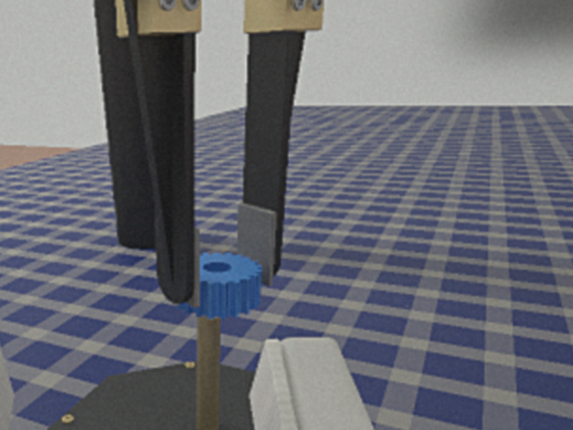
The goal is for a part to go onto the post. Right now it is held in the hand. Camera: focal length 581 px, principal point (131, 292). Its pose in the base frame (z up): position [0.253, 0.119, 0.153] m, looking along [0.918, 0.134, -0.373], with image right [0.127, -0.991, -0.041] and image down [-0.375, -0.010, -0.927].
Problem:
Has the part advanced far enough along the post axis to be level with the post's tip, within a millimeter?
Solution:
no

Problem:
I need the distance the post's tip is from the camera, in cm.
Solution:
22.7 cm

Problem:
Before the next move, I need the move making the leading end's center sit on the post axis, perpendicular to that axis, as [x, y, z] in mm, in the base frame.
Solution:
[0.2, 3.0, 0.0]

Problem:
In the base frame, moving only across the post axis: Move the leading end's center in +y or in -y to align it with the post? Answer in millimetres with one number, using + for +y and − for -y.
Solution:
3.0

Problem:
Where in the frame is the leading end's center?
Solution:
(216, 300)

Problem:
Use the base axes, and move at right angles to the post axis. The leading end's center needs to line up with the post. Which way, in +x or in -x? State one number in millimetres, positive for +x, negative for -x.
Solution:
0.2

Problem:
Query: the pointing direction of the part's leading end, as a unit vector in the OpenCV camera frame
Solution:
[0.05, 0.92, 0.39]

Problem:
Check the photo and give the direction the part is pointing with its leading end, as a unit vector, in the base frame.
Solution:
[0.02, 0.00, -1.00]

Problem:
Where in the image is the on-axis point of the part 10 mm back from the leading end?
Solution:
(217, 276)

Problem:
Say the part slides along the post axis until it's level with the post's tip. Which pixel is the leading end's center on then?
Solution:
(216, 315)

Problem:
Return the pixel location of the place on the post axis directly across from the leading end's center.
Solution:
(209, 300)

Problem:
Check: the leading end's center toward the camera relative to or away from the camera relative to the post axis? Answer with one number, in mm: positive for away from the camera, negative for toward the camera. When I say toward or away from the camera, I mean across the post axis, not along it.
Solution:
-0.2

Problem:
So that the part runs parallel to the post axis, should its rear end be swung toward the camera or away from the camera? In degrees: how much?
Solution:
away, 1°

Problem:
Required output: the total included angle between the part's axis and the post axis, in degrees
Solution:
1°
